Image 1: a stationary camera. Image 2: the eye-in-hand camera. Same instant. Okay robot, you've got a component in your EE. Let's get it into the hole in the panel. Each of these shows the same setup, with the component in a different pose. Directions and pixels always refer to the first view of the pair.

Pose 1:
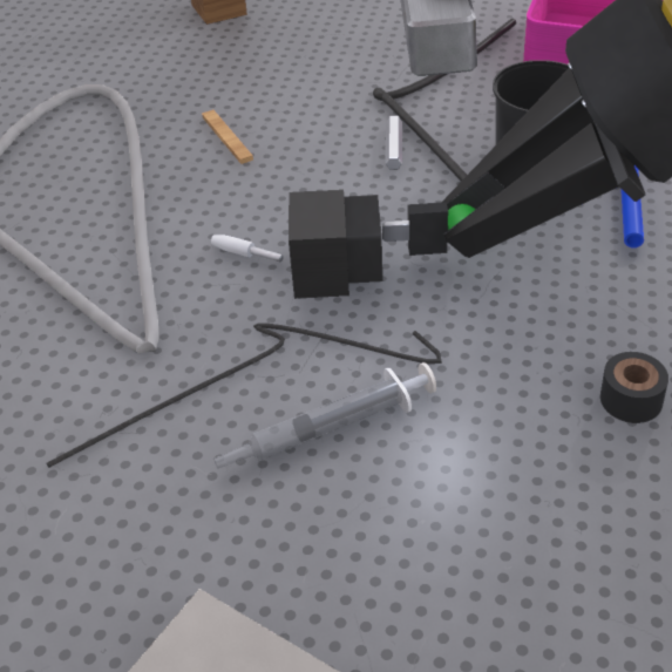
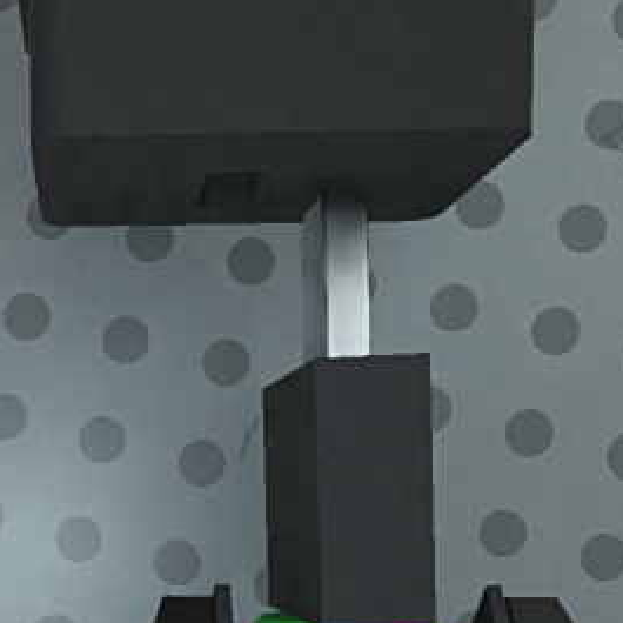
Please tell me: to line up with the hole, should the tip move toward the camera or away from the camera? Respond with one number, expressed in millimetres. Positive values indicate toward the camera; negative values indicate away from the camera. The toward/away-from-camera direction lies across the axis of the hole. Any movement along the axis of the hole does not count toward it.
+5.6
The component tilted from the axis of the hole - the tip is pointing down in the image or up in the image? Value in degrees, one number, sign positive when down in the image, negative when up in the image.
+1.0
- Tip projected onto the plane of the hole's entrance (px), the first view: [379, 232]

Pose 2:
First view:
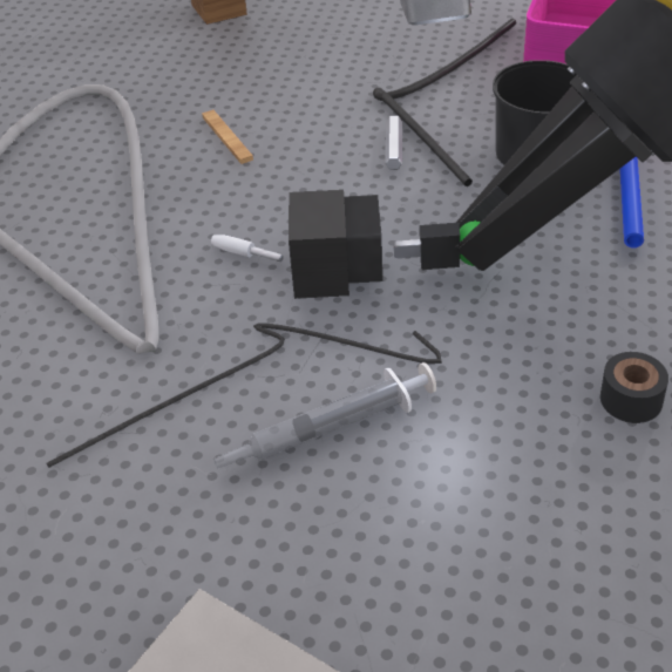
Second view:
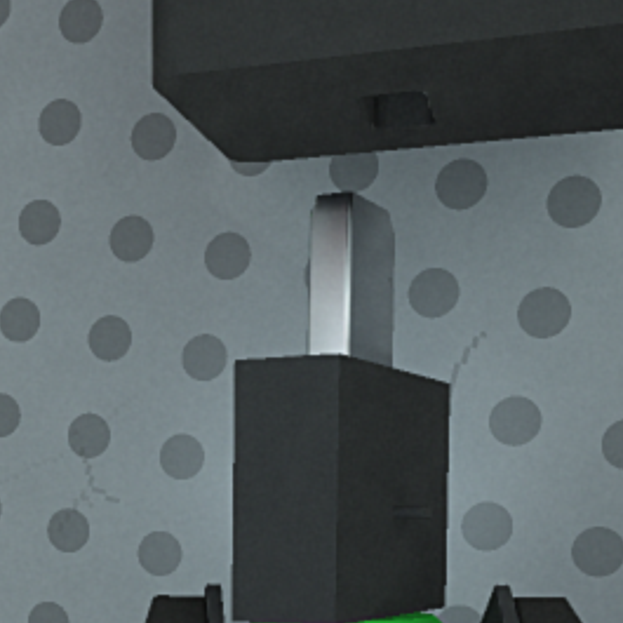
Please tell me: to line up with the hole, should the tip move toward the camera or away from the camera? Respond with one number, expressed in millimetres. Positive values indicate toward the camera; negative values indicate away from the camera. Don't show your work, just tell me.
-1.5
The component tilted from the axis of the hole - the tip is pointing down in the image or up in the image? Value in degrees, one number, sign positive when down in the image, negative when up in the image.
+1.4
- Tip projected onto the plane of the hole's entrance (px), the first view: [381, 250]

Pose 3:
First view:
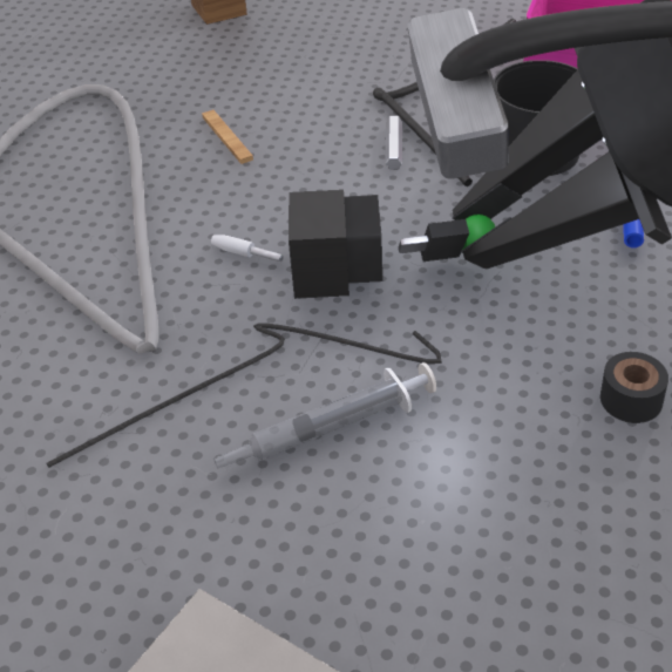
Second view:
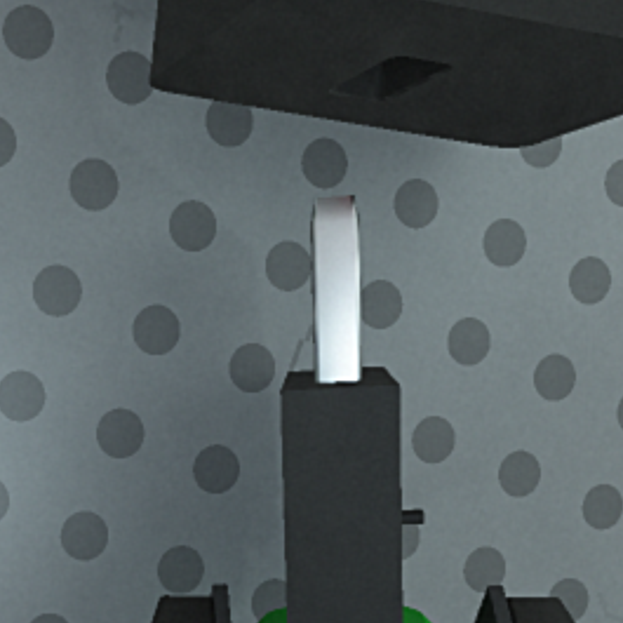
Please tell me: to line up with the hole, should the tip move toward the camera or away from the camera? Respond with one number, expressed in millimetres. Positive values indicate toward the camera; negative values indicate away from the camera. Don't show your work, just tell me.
-2.2
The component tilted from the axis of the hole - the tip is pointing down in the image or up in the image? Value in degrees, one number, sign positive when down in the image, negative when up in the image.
+4.1
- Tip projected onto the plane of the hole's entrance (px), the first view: [381, 247]

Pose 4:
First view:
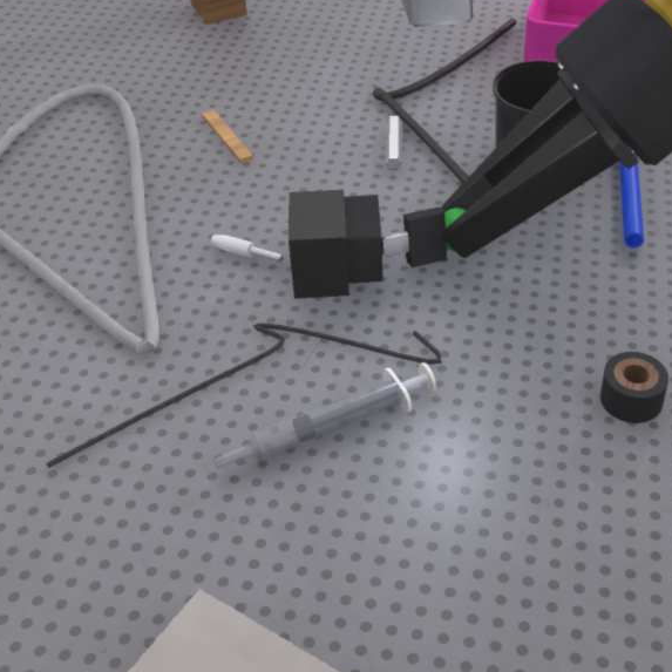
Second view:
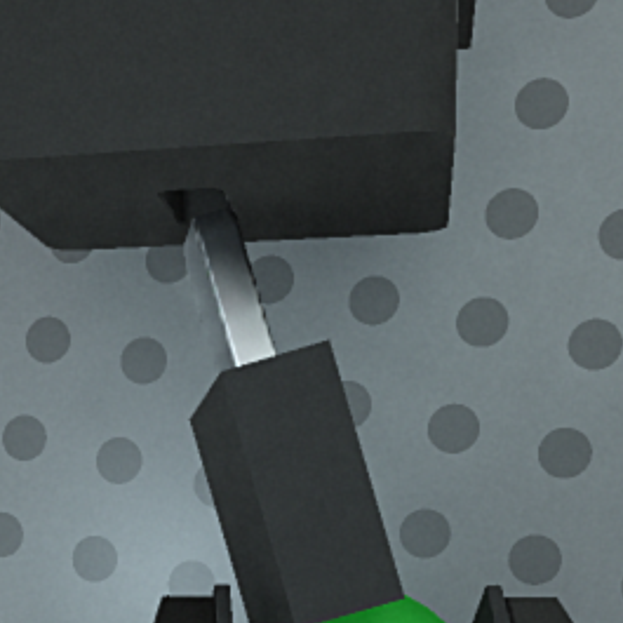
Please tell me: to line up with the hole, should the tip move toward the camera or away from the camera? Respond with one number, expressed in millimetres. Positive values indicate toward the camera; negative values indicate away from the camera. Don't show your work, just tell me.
+1.7
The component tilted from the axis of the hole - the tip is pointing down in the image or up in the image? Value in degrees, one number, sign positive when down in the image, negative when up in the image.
+9.2
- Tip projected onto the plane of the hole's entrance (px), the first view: [380, 246]

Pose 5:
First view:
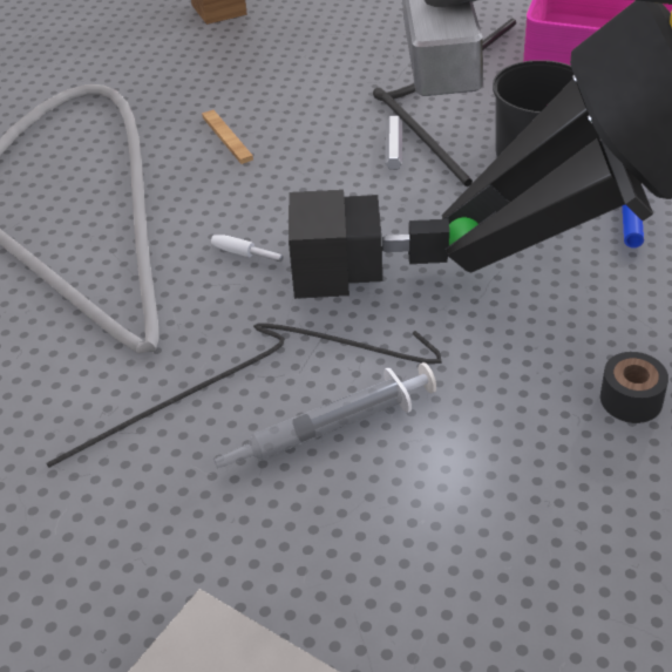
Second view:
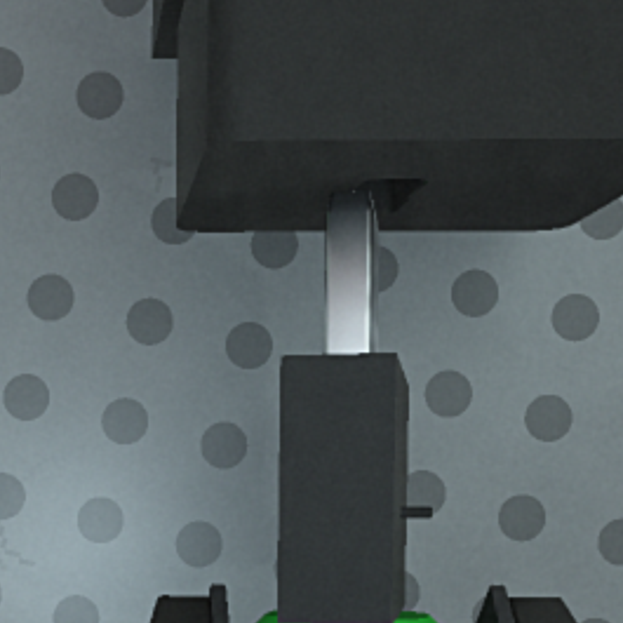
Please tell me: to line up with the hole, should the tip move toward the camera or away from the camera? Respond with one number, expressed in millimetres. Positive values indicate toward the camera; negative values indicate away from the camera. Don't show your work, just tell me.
-2.5
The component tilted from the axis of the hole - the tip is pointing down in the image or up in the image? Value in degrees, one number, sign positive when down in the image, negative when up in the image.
-0.1
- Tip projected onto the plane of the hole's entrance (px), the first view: [380, 244]

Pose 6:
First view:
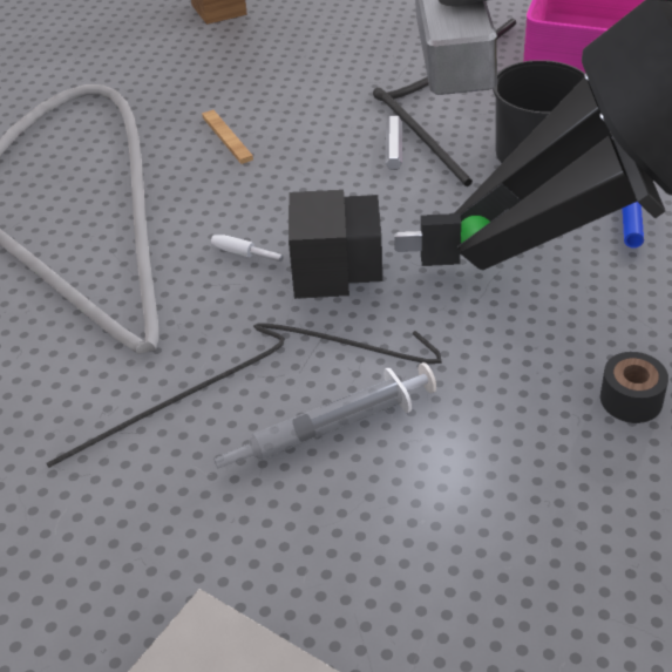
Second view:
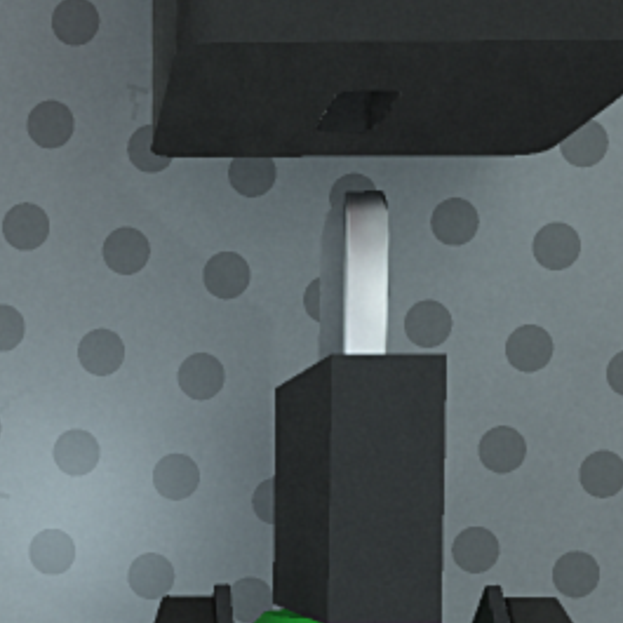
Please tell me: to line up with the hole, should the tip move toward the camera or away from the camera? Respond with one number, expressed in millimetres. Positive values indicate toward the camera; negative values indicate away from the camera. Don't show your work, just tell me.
0.0
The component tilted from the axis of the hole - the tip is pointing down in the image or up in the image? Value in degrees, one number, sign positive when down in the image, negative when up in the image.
0.0
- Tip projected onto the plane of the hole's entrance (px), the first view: [380, 243]
